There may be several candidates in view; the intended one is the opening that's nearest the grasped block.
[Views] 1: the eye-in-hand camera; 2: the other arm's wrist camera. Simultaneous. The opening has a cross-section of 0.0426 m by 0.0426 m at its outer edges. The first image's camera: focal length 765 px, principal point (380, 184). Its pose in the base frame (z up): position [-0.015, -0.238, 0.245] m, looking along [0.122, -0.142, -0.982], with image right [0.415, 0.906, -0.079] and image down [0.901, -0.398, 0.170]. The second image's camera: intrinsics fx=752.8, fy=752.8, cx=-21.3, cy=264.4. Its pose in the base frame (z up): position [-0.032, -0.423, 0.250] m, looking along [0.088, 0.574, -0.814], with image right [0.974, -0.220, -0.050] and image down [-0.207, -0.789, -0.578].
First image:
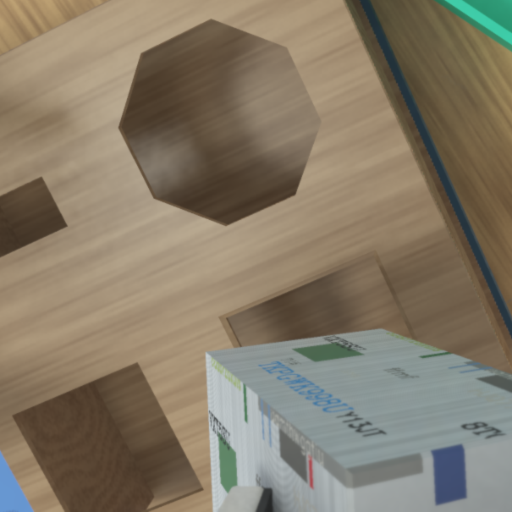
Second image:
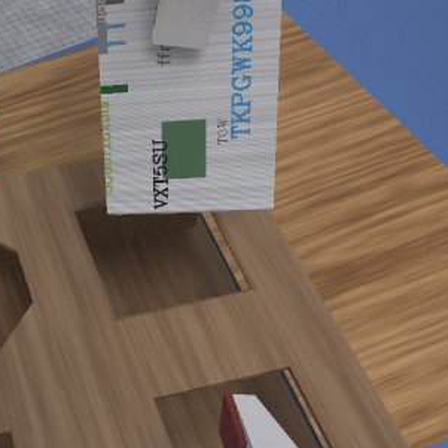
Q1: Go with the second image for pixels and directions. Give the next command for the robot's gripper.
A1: Swing the grasped block's back end 14° to the right and 28° toward the viewer, pivoting on its tip. Twist it 24° anticlockwise, as seen from its back end. Move the grasped block 0.004 m to the left and 0.002 m away from the viewer. Then guide it straight in.
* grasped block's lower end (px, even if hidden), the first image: (301, 430)
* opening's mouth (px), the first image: (333, 360)
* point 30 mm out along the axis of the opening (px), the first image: (314, 414)
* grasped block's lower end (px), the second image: (187, 187)
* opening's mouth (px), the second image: (159, 246)
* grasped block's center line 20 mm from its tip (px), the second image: (186, 116)
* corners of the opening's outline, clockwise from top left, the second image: (73, 209), (197, 183), (252, 286), (116, 317)
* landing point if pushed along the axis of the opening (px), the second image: (169, 254)
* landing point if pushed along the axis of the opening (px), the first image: (322, 372)
